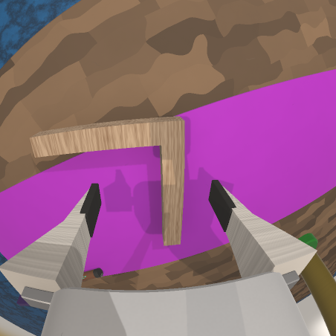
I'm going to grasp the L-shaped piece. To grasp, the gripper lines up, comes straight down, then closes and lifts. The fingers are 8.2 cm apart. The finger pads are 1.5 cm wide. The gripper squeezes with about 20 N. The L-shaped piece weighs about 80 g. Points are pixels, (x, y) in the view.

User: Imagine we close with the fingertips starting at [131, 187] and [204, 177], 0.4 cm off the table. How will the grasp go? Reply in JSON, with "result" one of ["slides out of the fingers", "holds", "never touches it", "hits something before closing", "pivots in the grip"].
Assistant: {"result": "holds"}
